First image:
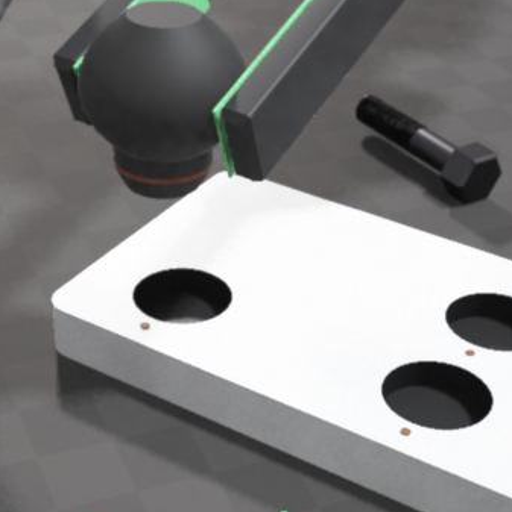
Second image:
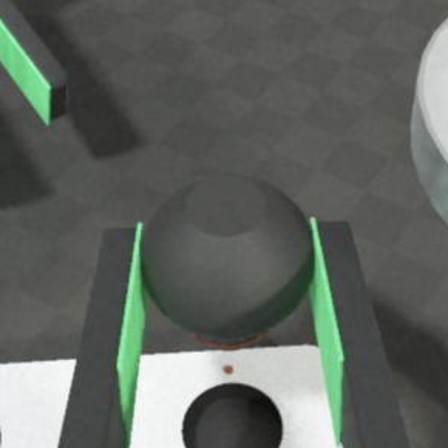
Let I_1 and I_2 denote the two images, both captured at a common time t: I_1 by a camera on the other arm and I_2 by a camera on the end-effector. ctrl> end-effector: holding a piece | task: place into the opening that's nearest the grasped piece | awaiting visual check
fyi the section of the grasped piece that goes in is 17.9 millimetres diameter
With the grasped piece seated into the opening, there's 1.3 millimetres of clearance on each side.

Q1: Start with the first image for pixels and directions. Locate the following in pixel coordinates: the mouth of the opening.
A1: (182, 295)

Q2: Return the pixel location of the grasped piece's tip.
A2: (163, 180)

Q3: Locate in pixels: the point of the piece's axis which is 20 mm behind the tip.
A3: (163, 77)

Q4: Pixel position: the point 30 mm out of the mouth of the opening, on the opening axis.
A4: (183, 162)

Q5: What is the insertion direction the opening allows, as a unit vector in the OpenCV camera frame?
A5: [-0.02, 0.79, 0.62]

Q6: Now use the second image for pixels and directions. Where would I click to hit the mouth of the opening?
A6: (232, 428)

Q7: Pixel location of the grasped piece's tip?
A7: (229, 317)

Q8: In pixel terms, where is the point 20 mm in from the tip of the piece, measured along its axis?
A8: (227, 249)

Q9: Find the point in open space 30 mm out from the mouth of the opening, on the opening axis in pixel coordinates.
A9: (228, 342)

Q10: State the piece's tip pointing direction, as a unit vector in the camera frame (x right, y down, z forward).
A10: [0.01, 0.72, 0.69]

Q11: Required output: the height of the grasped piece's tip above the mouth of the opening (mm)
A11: 28.7

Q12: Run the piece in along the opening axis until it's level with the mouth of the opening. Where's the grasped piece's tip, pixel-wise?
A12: (232, 400)

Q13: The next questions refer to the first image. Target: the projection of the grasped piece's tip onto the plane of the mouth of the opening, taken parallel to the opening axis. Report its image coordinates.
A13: (163, 308)

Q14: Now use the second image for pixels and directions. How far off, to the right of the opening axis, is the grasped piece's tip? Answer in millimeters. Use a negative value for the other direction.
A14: 0.3

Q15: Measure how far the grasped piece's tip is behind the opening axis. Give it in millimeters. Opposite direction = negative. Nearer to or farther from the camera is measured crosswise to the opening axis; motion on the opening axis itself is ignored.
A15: 6.1

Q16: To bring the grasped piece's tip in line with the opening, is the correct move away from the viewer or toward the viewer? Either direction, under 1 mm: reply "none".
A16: toward

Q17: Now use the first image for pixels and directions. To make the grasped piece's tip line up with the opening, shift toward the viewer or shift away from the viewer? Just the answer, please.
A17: away

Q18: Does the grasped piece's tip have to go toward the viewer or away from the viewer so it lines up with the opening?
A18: away

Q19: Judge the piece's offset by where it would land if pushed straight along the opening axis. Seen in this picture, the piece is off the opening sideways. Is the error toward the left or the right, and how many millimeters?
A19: Toward the left, 3.8 mm
